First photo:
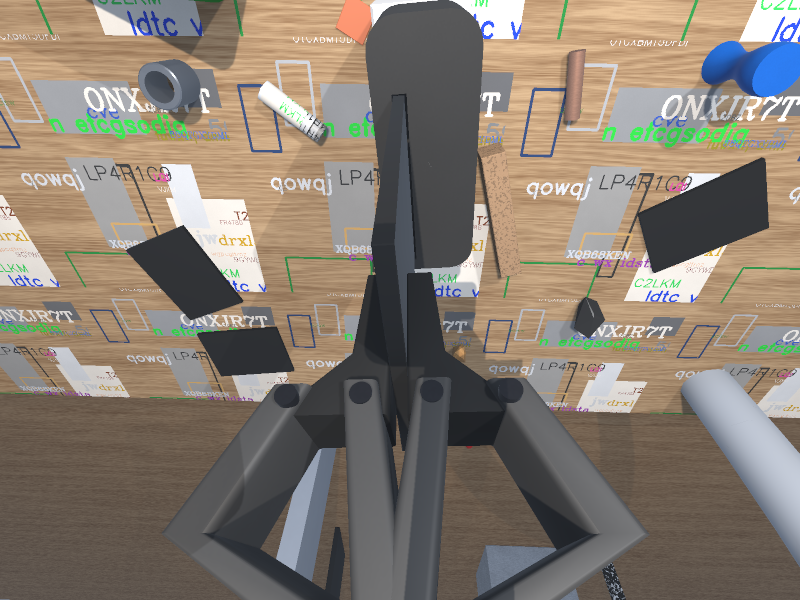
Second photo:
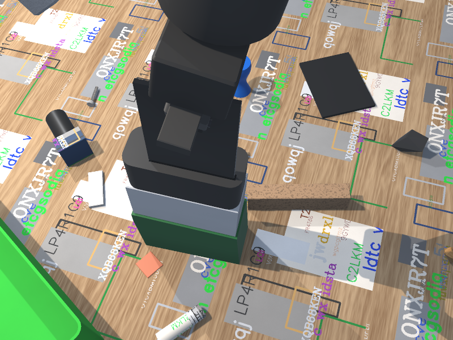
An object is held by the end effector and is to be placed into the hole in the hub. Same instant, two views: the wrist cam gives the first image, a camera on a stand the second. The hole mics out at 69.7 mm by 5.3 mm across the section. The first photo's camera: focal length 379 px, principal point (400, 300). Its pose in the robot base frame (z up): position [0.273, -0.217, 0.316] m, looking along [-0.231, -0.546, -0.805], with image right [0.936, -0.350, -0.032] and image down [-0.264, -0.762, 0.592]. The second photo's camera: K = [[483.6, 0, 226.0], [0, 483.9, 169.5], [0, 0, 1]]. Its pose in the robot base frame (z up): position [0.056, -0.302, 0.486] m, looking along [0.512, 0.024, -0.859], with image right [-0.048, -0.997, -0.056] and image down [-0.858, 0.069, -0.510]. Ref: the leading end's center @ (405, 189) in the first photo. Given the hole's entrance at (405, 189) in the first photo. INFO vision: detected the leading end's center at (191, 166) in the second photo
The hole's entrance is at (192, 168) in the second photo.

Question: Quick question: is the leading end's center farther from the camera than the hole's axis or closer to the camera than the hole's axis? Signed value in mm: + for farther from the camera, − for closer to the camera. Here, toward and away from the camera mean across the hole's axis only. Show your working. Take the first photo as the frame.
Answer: The first photo: leading end at (405, 189), hole at (405, 189)
The second photo: leading end at (191, 166), hole at (192, 168)
Let g be the gap along the axis, d the offset away from the first photo's camera, and s the offset to the right in the first photo
s ≈ -0.1 mm
In the first photo it looks 0.0 mm out along the axis: 0.42 g + 0.91 d = 0.0
In the second photo it looks 0.8 mm out along the axis: 0.5 g - 0.36 d + 0.79 s = 0.8
Solving: g = 1.3 mm, d = -0.6 mm
=> -0.6
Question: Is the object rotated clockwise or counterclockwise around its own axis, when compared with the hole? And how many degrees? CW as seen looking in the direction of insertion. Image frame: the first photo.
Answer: 0°
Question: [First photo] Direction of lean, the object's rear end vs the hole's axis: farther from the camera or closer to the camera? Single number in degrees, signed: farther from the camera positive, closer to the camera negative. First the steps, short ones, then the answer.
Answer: Leading end at (405, 189)
50 mm back along its center line: (403, 261)
If it were straight, that would be at (403, 261)
The difference has a component of 0.3 px farther from the camera
At about 2.69 px/mm, that's 0.3 / 2.69 = 0.1 mm
Its rear end leans asin(0.1 / 50) = 0° that way
=> 0
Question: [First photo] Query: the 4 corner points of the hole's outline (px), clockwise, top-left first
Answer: (391, 94), (406, 93), (416, 259), (405, 259)
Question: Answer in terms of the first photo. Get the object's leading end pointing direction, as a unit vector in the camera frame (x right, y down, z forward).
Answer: [0.03, -0.66, 0.75]
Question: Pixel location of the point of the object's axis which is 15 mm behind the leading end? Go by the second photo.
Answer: (190, 157)
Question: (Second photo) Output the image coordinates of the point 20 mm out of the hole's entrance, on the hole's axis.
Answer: (191, 154)
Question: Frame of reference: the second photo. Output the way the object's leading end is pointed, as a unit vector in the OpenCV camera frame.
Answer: [-0.03, 0.49, 0.87]
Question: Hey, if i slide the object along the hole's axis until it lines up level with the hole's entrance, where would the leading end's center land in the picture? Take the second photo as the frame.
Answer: (191, 167)
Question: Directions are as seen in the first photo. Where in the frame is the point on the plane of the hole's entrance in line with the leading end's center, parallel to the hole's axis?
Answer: (405, 187)
